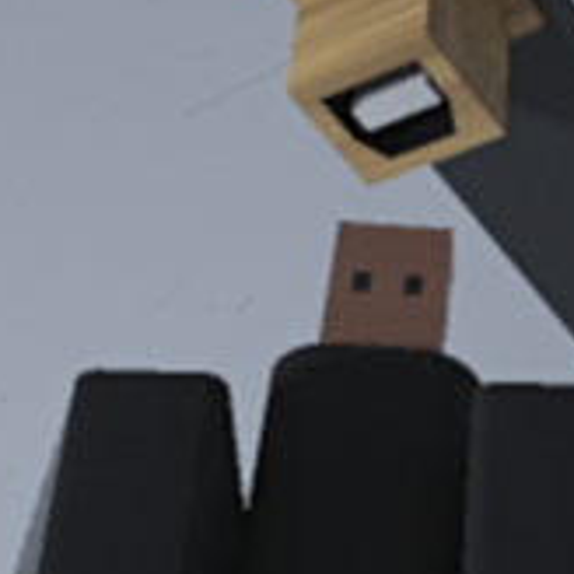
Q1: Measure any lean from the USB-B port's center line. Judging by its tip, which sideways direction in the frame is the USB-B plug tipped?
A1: Right
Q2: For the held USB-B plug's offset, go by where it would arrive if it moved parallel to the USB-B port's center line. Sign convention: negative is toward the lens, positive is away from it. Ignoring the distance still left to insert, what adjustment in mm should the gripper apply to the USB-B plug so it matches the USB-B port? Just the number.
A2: 0.7
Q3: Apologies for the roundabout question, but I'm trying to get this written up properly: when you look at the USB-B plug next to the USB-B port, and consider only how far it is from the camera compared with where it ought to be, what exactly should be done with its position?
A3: Move it farther from the camera
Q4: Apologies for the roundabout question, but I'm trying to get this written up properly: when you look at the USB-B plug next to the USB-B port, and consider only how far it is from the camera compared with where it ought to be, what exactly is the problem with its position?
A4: It's too close to the camera
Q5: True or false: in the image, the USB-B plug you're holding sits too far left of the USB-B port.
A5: False
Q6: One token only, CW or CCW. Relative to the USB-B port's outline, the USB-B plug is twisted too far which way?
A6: CW
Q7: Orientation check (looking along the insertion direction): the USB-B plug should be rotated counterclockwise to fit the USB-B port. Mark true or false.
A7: True
